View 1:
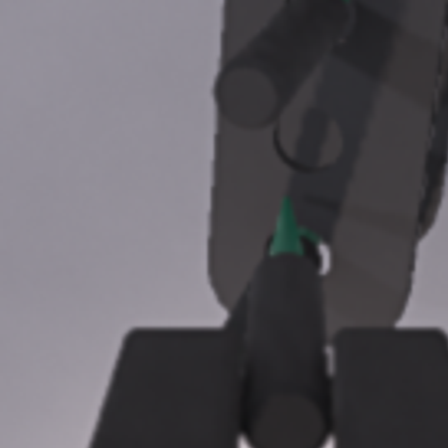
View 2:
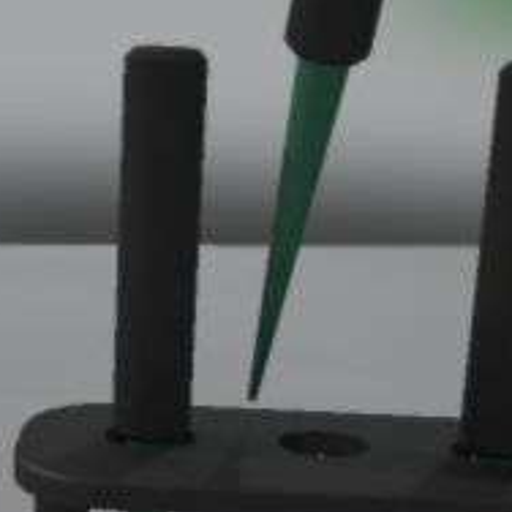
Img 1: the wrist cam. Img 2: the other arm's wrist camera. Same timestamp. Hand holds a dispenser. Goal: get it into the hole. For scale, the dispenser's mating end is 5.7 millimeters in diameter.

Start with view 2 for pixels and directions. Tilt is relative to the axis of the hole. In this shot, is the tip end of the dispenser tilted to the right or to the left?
It's tilted to the left.
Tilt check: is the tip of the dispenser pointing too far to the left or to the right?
left
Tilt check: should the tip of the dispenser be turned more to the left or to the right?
right
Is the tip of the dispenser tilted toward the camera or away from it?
away
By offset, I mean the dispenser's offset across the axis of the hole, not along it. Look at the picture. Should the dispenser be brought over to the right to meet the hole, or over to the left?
right
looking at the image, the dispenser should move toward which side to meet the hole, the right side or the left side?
the right side
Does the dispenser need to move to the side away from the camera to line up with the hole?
No
